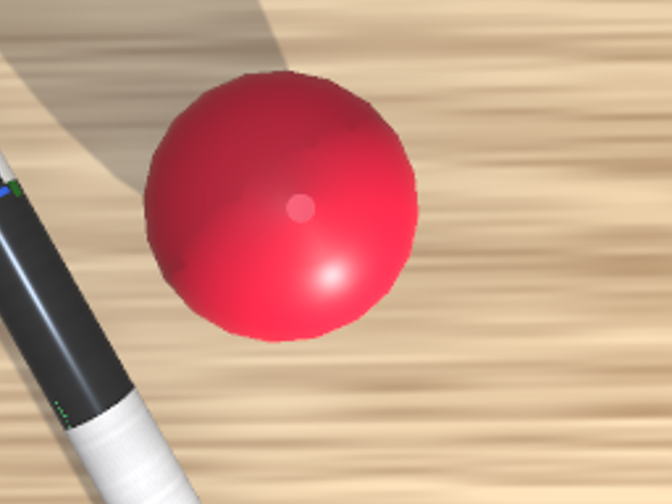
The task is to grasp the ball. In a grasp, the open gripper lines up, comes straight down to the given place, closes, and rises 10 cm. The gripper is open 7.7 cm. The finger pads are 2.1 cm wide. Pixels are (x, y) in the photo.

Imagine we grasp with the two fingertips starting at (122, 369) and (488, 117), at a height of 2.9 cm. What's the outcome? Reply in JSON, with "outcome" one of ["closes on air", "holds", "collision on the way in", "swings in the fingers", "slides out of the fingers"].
{"outcome": "holds"}
